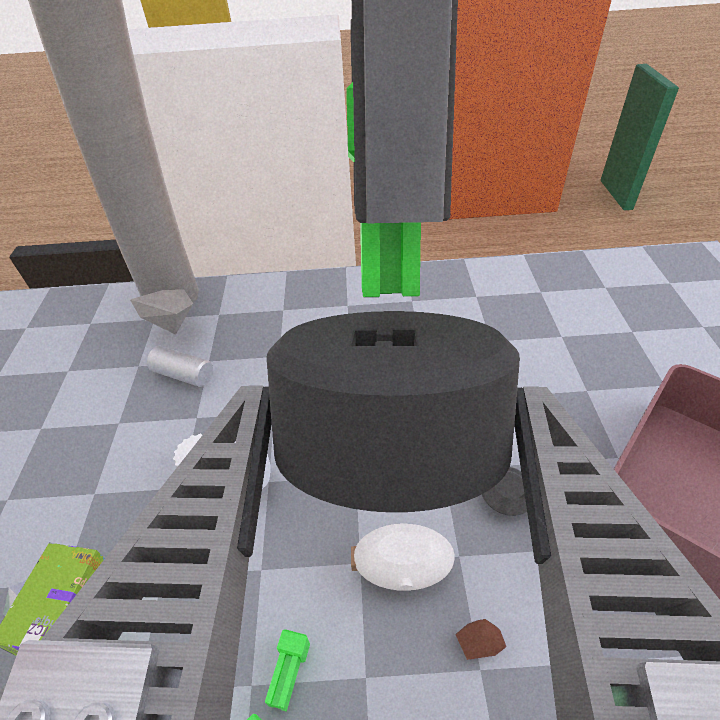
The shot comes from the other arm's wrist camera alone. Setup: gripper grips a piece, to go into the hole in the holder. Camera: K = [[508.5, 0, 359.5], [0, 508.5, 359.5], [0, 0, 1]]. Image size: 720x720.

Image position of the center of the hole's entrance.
(384, 336)

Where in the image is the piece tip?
(389, 292)

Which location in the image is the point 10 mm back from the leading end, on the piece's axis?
(389, 236)

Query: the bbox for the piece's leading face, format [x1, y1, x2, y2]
[361, 286, 418, 297]

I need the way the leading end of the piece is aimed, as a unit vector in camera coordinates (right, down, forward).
[0.02, 0.95, 0.31]

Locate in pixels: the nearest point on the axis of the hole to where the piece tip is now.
(384, 299)

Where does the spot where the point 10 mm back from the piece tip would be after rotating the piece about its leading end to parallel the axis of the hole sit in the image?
(389, 236)

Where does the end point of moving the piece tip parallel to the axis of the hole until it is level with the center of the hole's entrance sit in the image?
(389, 327)

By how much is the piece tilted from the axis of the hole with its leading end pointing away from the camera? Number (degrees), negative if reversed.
0

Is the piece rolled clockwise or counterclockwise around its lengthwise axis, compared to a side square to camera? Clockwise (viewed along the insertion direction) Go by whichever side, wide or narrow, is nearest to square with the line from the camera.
Counterclockwise

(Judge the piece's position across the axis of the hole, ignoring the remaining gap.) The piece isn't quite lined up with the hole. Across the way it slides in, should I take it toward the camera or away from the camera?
toward

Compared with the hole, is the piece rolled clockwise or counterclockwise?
Counterclockwise

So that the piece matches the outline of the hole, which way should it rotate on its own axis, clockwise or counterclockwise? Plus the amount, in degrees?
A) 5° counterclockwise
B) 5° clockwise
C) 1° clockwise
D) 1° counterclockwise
B
